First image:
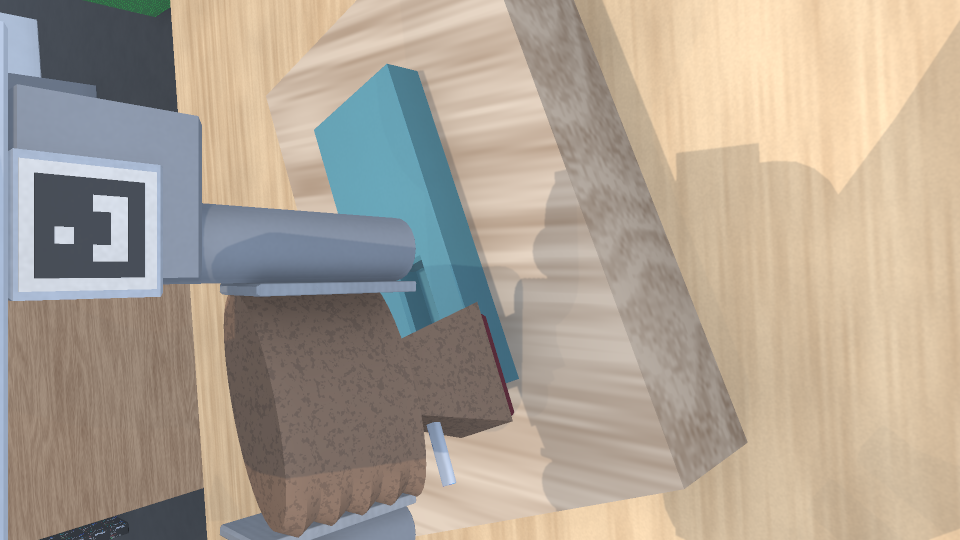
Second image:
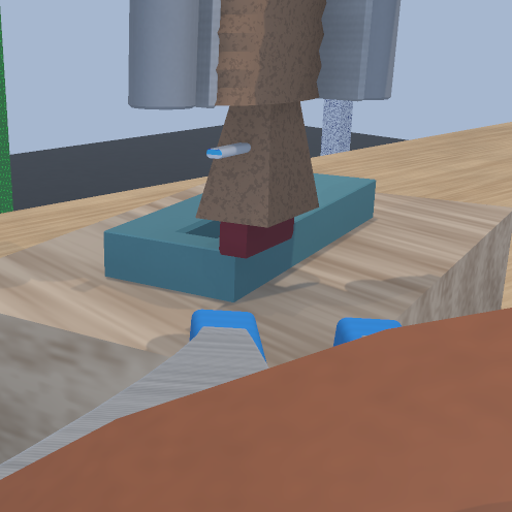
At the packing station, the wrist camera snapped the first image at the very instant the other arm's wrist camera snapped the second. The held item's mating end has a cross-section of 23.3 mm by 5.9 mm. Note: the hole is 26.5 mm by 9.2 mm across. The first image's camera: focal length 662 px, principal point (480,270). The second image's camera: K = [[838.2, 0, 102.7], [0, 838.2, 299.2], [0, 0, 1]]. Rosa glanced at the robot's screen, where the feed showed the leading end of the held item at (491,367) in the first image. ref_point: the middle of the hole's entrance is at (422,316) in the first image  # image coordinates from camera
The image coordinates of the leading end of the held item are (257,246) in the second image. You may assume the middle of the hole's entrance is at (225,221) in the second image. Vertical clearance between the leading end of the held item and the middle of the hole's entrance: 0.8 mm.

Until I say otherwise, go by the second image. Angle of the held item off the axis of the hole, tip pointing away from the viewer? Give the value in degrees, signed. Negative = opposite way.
-3
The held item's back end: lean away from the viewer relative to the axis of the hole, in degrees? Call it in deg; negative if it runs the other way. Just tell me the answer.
3
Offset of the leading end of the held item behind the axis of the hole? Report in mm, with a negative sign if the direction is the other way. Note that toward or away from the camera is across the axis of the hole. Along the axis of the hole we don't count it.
-23.4
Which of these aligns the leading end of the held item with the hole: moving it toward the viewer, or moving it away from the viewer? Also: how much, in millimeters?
23.4 mm away
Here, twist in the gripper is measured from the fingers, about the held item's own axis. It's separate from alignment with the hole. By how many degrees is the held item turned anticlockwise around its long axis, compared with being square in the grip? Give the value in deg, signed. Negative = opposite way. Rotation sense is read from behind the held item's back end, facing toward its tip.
22
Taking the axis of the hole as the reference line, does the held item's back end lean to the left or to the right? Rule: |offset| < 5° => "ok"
ok
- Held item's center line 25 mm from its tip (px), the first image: (407,380)
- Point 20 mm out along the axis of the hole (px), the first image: (358,326)
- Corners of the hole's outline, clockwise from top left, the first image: (395,273), (418,259), (450,363), (425,373)
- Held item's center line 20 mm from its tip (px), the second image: (263,149)
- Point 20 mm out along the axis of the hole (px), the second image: (227,136)
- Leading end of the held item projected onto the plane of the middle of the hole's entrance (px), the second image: (257,249)
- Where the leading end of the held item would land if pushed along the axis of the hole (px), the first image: (493,366)
